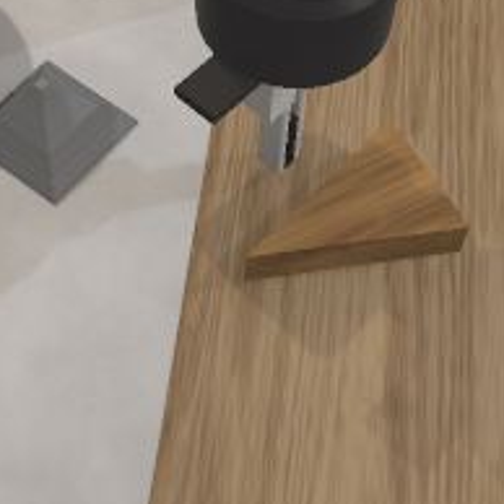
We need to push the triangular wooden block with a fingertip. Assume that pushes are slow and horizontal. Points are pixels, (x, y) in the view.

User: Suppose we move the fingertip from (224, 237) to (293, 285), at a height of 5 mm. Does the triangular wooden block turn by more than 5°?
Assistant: Yes.
